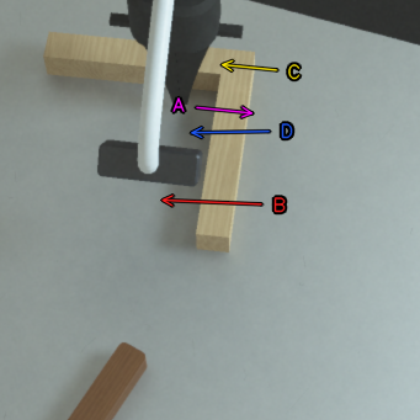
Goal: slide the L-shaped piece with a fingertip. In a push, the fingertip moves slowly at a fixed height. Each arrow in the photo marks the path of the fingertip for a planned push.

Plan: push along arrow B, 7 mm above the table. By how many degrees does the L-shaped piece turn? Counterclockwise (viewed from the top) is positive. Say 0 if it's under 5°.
-27

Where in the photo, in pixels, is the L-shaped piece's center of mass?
(183, 107)
